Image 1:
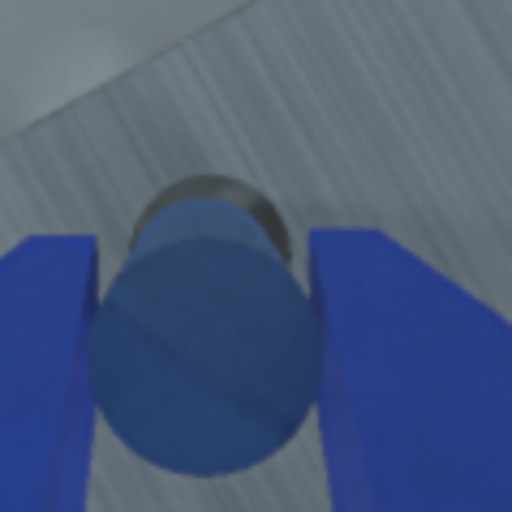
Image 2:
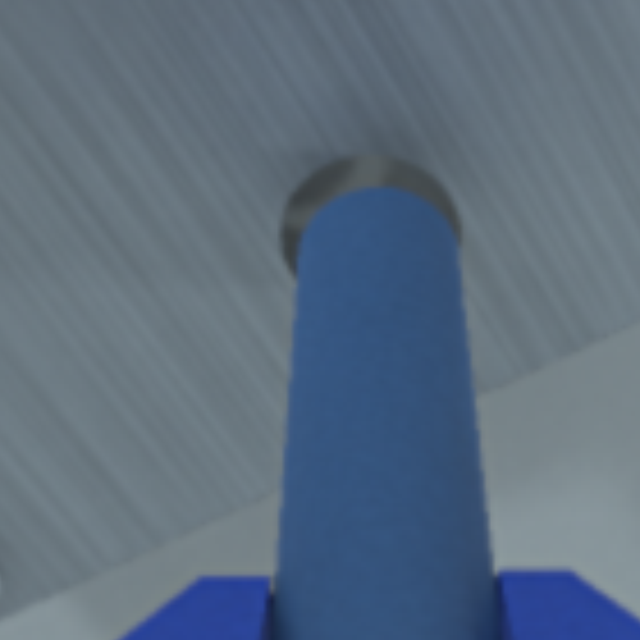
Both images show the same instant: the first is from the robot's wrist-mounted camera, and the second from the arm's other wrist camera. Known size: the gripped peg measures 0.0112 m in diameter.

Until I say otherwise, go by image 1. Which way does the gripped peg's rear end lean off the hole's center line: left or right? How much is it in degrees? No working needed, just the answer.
0 degrees
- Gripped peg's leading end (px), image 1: [203, 269]
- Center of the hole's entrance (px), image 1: [210, 256]
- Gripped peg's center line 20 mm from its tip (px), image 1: [204, 298]
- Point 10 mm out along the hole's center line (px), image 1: [211, 266]
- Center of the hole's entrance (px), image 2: [370, 237]
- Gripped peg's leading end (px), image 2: [378, 259]
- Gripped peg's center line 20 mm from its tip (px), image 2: [381, 424]
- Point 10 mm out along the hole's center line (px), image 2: [371, 307]
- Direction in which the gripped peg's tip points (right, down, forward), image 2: [-0.03, -0.49, 0.87]
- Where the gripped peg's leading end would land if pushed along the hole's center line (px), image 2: [378, 228]
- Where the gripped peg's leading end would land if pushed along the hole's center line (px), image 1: [203, 264]
